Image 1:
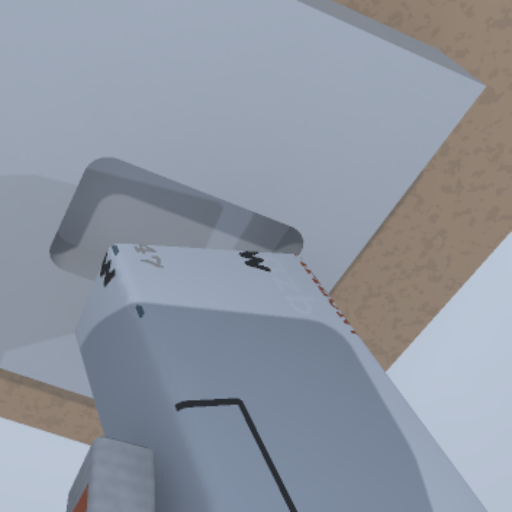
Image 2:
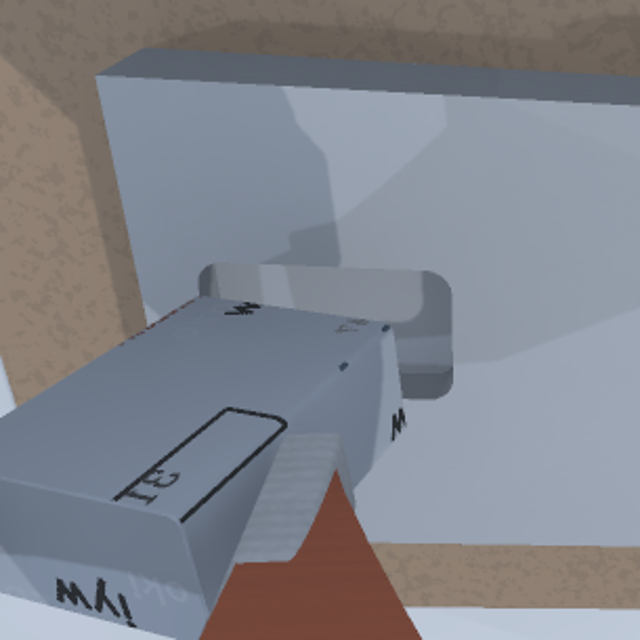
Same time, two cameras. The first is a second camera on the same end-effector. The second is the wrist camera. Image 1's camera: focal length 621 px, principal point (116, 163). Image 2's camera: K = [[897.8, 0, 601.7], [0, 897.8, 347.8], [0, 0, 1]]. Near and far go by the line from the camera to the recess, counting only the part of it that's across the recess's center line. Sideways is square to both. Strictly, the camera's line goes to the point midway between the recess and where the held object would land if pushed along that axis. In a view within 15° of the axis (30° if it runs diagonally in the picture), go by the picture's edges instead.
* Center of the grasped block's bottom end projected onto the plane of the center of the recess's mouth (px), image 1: (186, 255)
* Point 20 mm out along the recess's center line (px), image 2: (291, 428)
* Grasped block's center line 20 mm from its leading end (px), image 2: (184, 461)
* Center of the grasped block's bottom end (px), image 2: (300, 363)
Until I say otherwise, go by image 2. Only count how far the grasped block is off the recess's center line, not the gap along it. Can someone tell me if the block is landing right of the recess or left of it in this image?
It's landing left of it.
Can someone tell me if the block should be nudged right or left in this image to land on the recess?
It should be nudged right.
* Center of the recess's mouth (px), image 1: (174, 249)
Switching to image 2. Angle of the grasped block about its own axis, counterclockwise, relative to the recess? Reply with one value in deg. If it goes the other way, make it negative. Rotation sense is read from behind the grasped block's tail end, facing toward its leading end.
5
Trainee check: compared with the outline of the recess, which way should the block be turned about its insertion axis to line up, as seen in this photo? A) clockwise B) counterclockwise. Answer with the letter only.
A
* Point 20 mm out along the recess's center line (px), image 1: (181, 365)
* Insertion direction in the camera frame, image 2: [-0.05, -0.51, 0.86]
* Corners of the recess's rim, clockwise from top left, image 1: (94, 149), (312, 235), (243, 334), (42, 263)
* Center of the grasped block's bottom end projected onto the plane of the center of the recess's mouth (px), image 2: (314, 332)
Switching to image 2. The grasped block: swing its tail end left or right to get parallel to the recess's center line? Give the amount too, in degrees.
Right, 18°
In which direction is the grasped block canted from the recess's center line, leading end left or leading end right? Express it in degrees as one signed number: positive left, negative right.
-18
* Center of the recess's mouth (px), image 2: (330, 334)
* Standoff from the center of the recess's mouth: 8 mm
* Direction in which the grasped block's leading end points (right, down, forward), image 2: [0.29, -0.46, 0.84]
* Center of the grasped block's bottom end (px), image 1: (189, 293)
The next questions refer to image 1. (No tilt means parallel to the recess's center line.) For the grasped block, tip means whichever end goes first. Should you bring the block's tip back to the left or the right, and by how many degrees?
The right, 18°
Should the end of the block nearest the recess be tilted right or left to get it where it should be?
right
